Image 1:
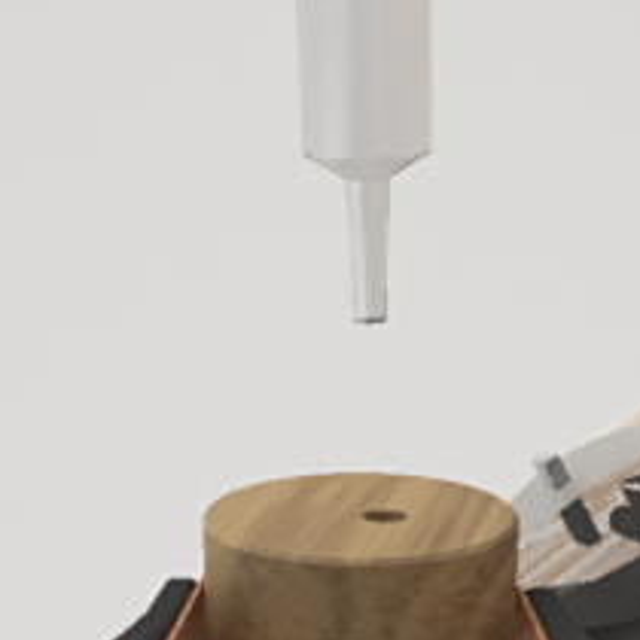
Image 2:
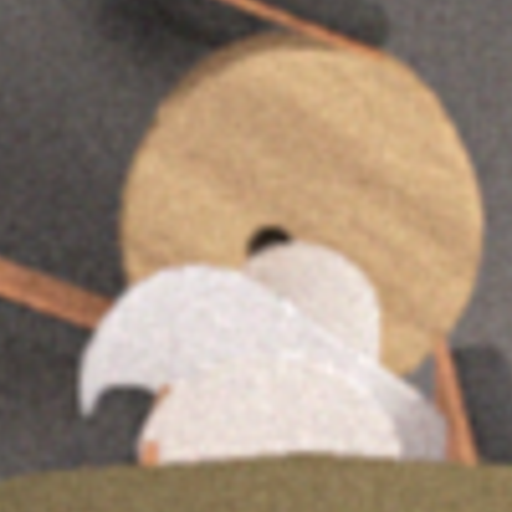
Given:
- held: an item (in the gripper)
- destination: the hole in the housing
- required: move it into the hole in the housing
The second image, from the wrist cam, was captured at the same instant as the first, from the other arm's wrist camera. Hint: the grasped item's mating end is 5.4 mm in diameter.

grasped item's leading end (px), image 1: (370, 320)
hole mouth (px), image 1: (384, 516)
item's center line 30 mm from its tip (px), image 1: (364, 68)
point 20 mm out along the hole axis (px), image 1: (386, 365)
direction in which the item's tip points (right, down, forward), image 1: [0.03, 0.92, 0.40]
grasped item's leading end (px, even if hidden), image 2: (305, 290)
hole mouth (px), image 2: (271, 250)
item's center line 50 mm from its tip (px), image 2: (286, 388)
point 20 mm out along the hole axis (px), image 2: (268, 285)
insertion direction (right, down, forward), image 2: [-0.01, -0.27, 0.96]
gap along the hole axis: 25.2 mm
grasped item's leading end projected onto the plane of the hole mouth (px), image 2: (305, 245)
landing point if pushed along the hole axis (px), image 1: (368, 508)
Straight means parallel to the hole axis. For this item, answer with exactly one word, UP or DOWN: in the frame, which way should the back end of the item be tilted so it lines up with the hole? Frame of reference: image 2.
DOWN
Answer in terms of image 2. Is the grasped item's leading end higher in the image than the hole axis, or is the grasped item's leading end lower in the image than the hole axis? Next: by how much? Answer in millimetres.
higher, 0.6 mm
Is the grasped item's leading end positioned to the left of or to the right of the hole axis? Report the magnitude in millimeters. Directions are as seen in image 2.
right, 4.0 mm
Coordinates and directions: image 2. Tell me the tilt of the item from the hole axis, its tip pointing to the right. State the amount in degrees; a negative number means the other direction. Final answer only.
2
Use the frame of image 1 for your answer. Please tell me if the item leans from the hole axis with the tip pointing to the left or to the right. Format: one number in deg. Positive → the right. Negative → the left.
2
